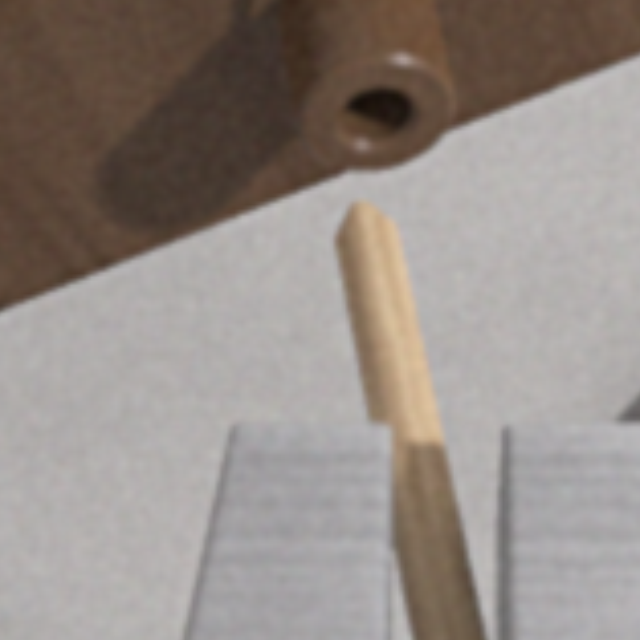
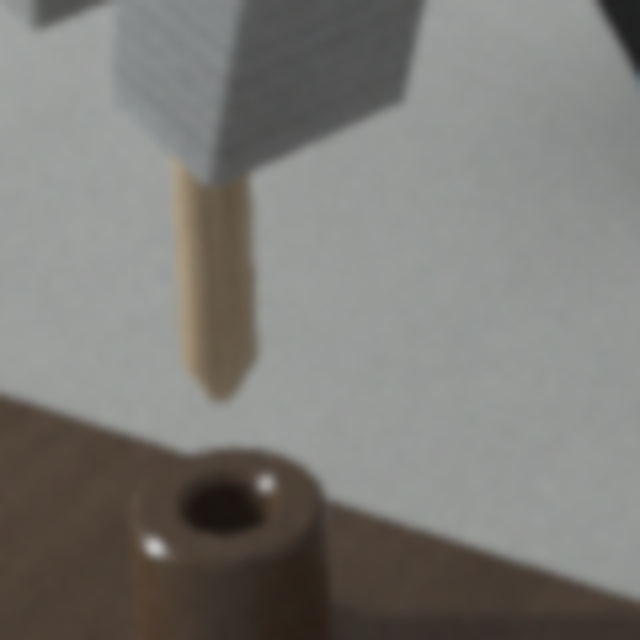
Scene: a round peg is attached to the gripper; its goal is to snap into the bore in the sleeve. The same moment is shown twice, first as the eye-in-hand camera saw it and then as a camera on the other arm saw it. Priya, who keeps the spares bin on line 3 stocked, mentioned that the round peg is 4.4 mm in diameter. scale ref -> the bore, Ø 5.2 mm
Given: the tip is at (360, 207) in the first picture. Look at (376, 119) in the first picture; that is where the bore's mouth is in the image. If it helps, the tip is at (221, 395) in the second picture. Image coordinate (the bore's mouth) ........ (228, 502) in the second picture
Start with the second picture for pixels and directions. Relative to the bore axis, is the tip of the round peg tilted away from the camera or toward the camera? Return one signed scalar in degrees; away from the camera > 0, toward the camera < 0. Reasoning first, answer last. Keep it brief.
Tip at (221, 395)
10 mm back along its center line: (214, 244)
If it were straight, that would be at (212, 248)
The difference has a component of 3.3 px away from the camera
At about 10.11 px/mm, that's 3.3 / 10.11 = 0.3 mm
Its tail end leans asin(0.3 / 10) = 2° that way, so its tip points toward the camera
=> -2
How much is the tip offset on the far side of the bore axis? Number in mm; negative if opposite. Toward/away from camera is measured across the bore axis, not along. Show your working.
The second picture: tip at (221, 395), bore at (228, 502)
The first picture: tip at (360, 207), bore at (376, 119)
Let g be the gap along the axis, d the offset away from the second picture's camera, and s the offset to the right in the second picture
s ≈ 0.0 mm
In the second picture it looks 5.9 mm out along the axis: 0.8 g + 0.6 d = 5.9
In the first picture it looks -2.2 mm across the axis (right is positive): 0.74 d - 0.67 s = -2.2
Solving: g = 9.6 mm, d = -3.0 mm
=> -3.0
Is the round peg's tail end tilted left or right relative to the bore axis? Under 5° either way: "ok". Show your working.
Tip at (221, 395)
10 mm back along its center line: (214, 244)
If it were straight, that would be at (212, 248)
The difference has a component of 2.5 px right
At about 17.93 px/mm, that's 2.5 / 17.93 = 0.1 mm
Its tail end leans asin(0.1 / 10) = 1° that way, so its tip points left
=> ok
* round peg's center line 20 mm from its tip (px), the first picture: (409, 447)
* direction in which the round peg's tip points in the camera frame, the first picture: [-0.11, -0.86, 0.50]
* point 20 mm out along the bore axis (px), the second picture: (211, 213)
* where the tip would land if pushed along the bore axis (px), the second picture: (229, 534)
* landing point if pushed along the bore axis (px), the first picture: (341, 105)
